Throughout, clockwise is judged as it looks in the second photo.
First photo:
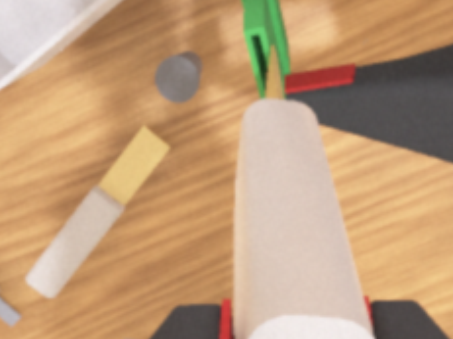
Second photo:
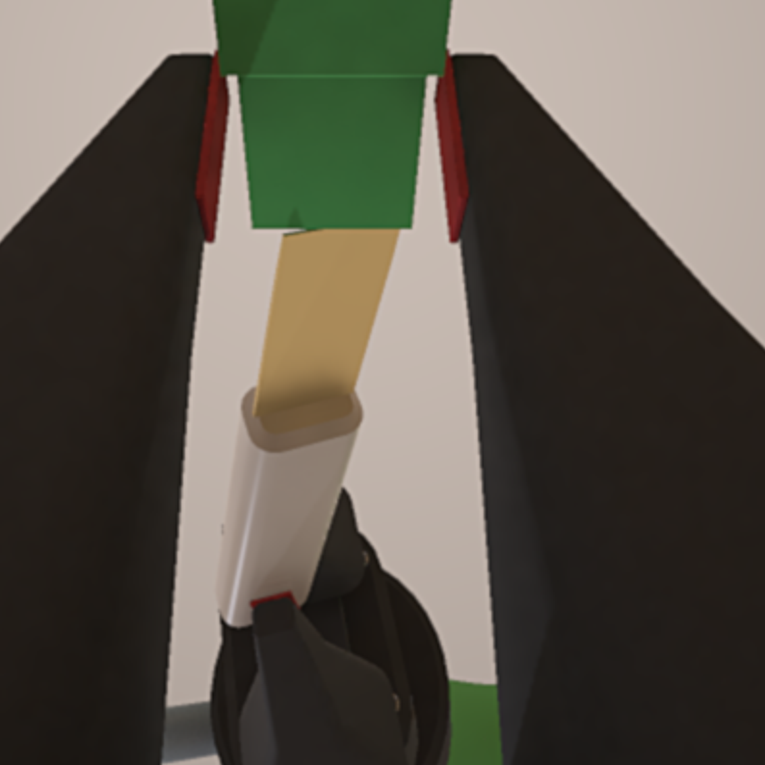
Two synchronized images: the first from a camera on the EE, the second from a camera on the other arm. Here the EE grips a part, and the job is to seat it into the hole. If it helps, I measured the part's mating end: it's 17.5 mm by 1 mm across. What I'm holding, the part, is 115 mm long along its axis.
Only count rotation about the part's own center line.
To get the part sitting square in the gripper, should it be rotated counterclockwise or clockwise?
clockwise
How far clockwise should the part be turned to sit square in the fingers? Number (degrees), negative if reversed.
+9
